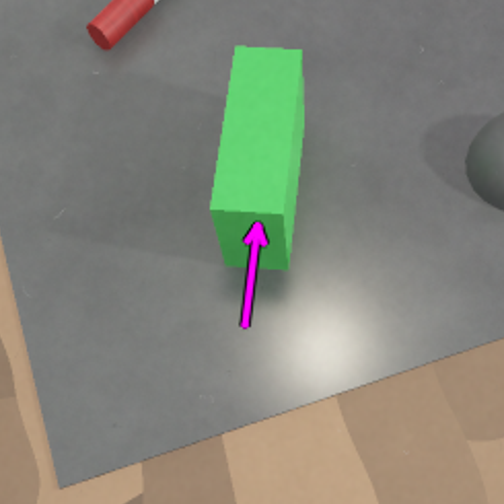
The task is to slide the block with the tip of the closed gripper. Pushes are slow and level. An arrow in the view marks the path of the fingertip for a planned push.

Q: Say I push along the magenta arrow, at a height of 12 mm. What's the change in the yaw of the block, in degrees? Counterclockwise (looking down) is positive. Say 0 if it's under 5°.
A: 0
